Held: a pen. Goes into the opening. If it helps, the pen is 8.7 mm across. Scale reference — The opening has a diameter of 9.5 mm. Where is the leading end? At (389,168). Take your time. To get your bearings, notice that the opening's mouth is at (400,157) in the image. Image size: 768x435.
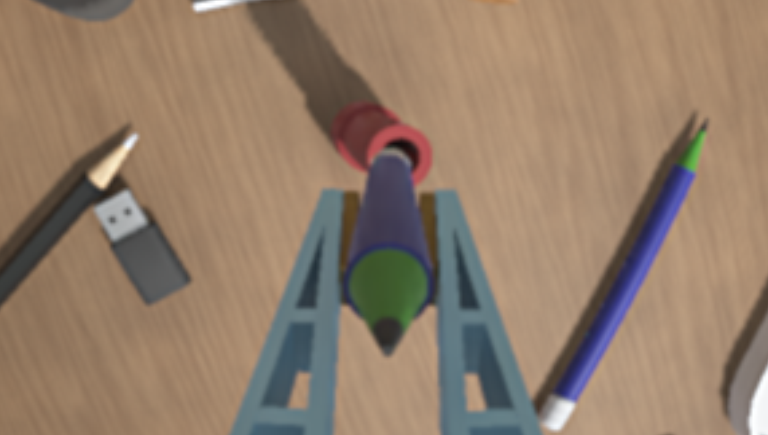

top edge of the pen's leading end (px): (389,152)

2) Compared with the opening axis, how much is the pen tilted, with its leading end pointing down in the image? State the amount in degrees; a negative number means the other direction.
+2

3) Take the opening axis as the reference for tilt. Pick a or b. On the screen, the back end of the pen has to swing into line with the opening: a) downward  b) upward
a

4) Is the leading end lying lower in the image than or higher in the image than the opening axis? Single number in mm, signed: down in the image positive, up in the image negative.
+0.7

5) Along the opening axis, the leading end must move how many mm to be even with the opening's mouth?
Can't tell exactly when looking along the axis: about 5 to 24 mm. A side view would settle it.
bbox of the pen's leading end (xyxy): [374, 152, 405, 183]
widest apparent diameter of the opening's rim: 41 px
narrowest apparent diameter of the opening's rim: 40 px
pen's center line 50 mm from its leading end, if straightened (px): (449,213)
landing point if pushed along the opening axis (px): (380,161)
